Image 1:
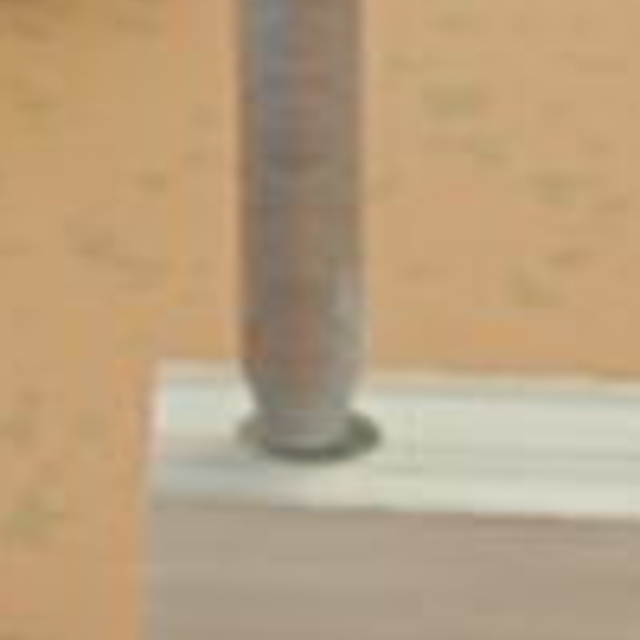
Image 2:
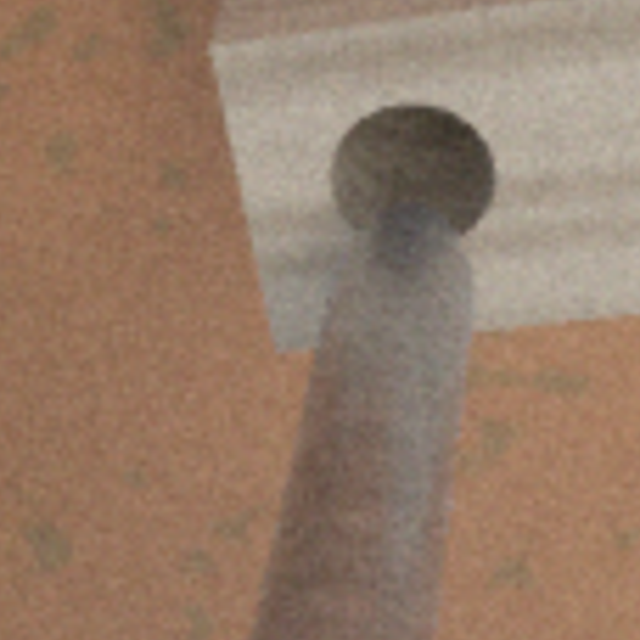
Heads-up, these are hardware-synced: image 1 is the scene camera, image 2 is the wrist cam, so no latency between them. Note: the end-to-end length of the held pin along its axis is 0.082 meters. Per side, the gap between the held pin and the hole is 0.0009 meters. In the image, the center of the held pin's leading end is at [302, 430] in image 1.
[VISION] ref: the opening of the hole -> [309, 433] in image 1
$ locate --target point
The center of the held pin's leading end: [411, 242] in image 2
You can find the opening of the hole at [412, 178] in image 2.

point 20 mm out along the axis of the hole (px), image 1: [322, 182]
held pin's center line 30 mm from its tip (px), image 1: [299, 47]
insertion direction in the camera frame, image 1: [-0.06, 0.95, 0.31]
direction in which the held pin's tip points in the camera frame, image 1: [-0.01, 0.95, 0.31]
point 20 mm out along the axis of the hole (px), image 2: [401, 334]
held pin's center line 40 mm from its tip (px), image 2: [346, 622]
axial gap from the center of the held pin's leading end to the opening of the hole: 1.9 mm
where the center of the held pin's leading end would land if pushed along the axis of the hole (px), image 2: [412, 229]
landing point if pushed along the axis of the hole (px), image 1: [301, 454]
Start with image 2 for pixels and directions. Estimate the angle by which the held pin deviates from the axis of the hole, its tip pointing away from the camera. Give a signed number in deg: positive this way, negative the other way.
-1
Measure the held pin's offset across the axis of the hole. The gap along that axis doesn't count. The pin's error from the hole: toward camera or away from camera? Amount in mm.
Away from camera, 3.9 mm.
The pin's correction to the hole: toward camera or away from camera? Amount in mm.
Toward camera, 3.9 mm.
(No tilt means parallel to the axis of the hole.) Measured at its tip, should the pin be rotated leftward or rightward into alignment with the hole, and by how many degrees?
Leftward, 3°
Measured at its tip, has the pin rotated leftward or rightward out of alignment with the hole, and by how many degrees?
Rightward, 3°
